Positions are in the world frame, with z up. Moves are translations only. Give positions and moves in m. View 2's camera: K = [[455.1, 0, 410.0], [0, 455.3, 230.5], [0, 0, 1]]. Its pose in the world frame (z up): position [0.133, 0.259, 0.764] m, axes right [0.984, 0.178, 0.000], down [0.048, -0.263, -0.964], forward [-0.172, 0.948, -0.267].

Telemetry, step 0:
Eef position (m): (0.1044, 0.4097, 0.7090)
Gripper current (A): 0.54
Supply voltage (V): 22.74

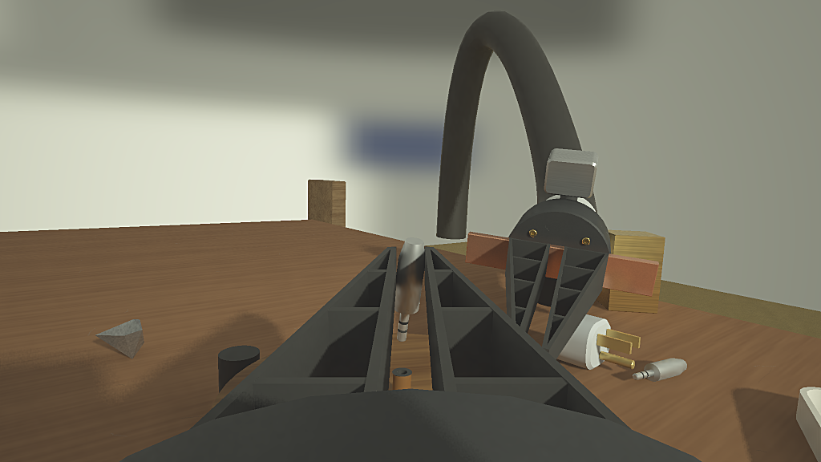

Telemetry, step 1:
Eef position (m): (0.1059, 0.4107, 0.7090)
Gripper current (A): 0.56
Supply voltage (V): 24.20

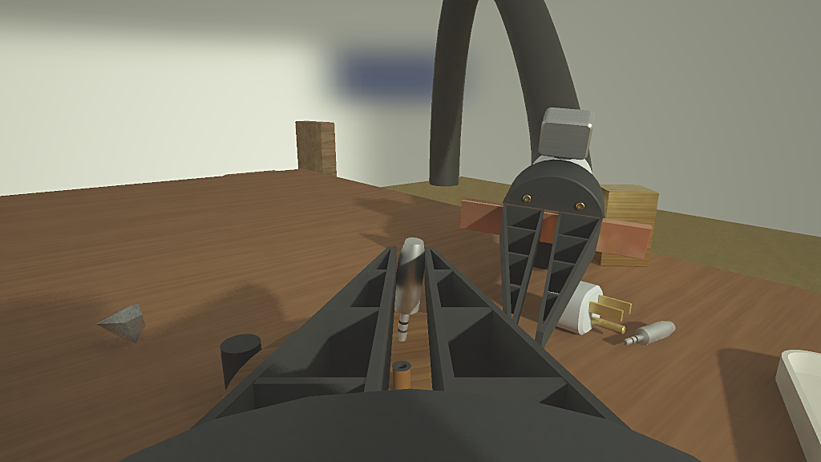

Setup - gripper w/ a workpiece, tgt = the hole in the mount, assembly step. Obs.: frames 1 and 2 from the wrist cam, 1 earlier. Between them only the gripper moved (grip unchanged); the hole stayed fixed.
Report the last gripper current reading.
0.56 A

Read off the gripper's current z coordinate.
0.7090 m

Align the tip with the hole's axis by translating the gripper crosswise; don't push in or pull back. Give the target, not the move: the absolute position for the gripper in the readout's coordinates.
(0.1061, 0.4099, 0.7090)

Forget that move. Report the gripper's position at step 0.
(0.1044, 0.4097, 0.7090)
